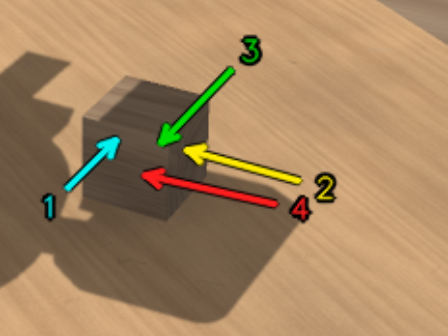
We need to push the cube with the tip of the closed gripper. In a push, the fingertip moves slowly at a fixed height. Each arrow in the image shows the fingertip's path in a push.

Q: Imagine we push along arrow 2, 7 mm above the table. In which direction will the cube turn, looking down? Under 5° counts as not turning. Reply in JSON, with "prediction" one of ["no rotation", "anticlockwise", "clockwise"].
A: {"prediction": "anticlockwise"}
